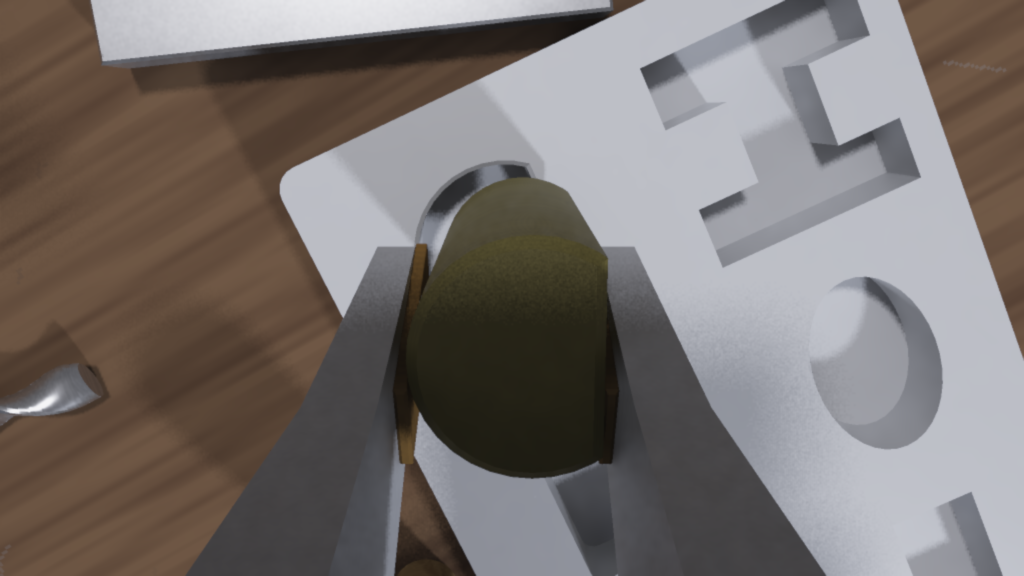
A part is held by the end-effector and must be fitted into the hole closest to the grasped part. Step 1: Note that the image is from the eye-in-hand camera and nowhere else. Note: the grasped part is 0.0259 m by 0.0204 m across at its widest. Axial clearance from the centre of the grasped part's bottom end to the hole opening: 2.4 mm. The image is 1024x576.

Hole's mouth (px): (505, 252)
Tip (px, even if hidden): (522, 254)
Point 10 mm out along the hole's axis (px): (507, 262)
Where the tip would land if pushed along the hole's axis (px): (521, 251)
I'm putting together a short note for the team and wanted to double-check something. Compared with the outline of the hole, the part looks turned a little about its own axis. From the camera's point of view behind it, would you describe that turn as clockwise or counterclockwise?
Clockwise
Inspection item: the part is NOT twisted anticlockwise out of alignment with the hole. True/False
True
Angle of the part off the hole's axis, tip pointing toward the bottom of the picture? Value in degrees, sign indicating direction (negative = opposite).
-1
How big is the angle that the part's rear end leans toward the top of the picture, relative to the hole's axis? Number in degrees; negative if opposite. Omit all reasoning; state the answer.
-1
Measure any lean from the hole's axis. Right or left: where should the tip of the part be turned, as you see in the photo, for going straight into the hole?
left
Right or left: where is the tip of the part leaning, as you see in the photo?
right
